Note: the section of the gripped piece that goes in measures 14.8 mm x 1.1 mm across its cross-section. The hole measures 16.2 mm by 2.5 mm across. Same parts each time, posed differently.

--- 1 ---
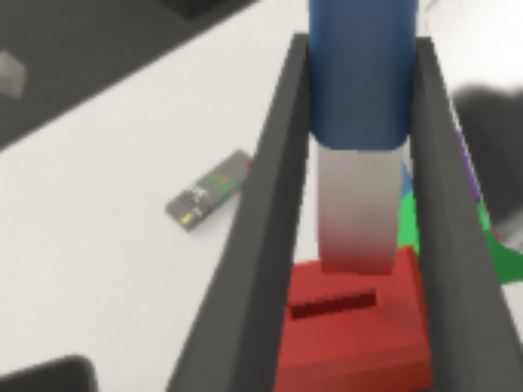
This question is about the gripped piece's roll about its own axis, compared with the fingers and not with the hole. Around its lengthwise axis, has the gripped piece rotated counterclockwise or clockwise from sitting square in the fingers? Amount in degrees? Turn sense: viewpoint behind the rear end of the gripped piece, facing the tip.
0.0 degrees

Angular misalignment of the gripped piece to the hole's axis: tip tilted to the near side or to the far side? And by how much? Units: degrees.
1.2 degrees to the far side

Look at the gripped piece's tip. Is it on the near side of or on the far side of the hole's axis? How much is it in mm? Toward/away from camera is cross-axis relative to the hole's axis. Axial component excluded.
3.8 mm to the far side

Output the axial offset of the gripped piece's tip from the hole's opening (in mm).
2.6

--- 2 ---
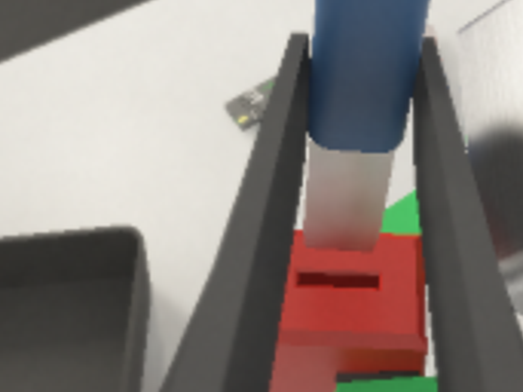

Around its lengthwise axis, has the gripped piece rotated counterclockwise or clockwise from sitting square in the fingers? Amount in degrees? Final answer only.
0.0 degrees

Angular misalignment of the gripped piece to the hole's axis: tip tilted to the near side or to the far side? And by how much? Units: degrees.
0.2 degrees to the far side

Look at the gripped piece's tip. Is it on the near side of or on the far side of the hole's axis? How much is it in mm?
2.0 mm to the far side

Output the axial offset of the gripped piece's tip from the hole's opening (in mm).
7.7

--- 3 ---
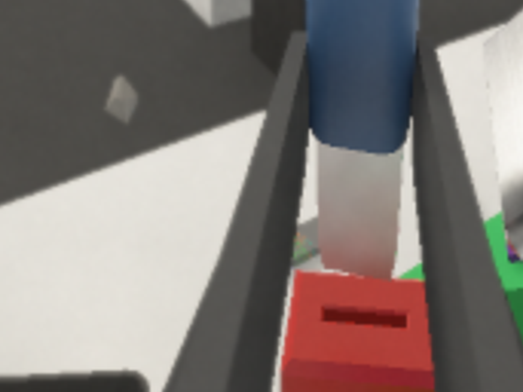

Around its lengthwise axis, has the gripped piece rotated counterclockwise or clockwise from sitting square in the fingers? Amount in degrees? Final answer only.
8.6 degrees clockwise

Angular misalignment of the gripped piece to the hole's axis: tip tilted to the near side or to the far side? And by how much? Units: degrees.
8.1 degrees to the far side

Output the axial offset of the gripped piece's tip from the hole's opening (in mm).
11.5

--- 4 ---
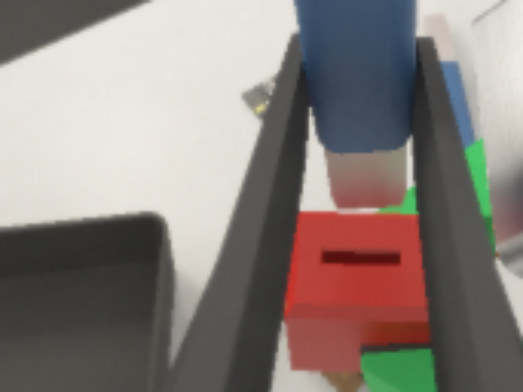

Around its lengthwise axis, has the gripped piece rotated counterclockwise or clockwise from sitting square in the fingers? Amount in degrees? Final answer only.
3.9 degrees counterclockwise

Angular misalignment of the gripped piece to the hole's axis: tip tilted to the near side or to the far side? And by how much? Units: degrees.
9.3 degrees to the far side

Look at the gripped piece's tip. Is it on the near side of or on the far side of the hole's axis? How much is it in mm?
3.6 mm to the far side

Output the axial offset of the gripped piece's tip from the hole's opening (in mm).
13.0

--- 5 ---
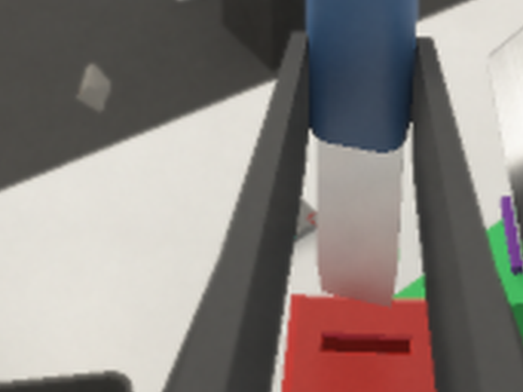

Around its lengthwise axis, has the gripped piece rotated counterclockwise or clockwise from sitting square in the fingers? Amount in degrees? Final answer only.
10.7 degrees clockwise

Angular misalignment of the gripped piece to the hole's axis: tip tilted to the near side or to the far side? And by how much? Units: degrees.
0.0 degrees

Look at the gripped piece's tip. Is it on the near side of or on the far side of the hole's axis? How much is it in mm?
2.7 mm to the far side

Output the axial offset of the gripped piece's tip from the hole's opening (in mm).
8.3

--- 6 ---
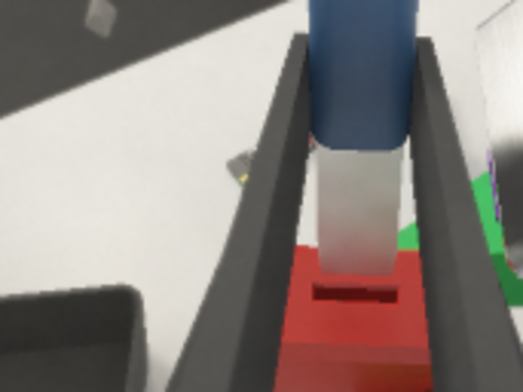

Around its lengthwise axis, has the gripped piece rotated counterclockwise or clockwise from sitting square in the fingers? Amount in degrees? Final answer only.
0.0 degrees

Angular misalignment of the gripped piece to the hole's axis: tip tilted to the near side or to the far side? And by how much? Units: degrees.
0.0 degrees

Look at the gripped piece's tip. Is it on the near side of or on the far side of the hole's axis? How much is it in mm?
0.0 mm

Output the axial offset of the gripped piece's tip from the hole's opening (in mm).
6.5

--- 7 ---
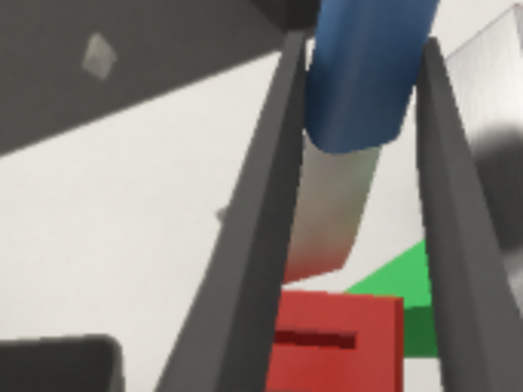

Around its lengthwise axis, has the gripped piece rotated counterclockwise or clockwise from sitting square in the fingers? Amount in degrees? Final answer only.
22.4 degrees counterclockwise

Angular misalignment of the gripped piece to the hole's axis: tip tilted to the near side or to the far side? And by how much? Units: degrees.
2.6 degrees to the far side

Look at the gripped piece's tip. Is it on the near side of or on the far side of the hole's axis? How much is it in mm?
3.6 mm to the far side

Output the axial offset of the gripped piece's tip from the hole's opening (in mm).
12.6

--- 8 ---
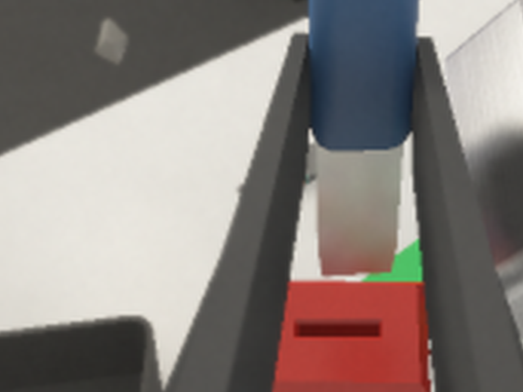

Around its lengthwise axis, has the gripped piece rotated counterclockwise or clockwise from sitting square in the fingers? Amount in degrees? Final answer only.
5.4 degrees counterclockwise

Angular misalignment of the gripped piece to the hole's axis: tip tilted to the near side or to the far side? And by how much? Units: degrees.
1.0 degrees to the far side

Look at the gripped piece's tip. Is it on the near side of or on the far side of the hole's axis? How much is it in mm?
3.0 mm to the far side

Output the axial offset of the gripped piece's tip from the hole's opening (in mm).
11.9
